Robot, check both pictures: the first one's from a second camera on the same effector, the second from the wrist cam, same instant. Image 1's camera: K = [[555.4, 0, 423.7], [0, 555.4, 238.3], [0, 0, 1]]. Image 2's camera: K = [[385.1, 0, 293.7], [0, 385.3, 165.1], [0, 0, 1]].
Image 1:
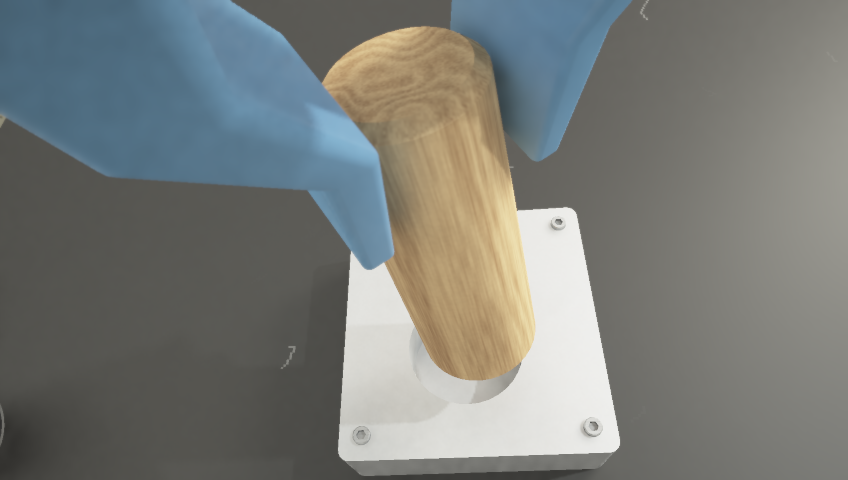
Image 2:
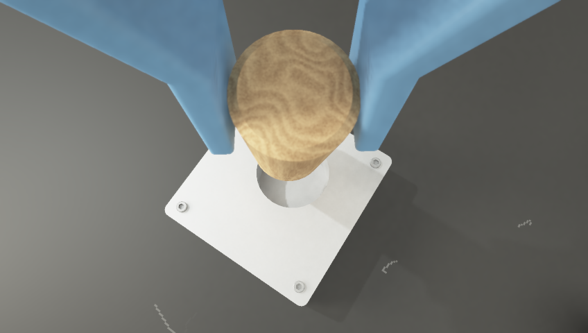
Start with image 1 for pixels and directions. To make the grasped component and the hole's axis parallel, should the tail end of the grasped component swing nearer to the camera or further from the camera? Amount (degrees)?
8 degrees nearer

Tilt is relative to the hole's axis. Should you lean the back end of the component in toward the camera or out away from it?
toward

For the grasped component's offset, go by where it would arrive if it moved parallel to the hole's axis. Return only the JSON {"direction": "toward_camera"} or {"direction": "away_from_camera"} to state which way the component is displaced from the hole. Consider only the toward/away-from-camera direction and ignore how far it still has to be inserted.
{"direction": "toward_camera"}

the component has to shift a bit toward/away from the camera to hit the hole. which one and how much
away, 3.1 mm

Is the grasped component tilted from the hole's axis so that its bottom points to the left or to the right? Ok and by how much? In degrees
8 degrees right

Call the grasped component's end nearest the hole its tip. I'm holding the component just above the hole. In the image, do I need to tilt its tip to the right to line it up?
No
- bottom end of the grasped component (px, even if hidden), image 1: [479, 332]
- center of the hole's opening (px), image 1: [465, 346]
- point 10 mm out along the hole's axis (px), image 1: [464, 331]
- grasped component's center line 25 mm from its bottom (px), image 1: [458, 266]
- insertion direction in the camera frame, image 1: [0.10, 0.53, 0.85]
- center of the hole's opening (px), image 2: [292, 171]
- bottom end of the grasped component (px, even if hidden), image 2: [288, 146]
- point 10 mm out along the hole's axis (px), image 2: [292, 164]
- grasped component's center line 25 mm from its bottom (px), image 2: [290, 134]
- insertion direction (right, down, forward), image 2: [0.01, 0.29, 0.96]
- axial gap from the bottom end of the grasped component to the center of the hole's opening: 16.5 mm
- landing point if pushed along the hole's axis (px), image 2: [289, 160]
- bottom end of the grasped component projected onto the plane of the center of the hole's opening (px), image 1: [480, 358]
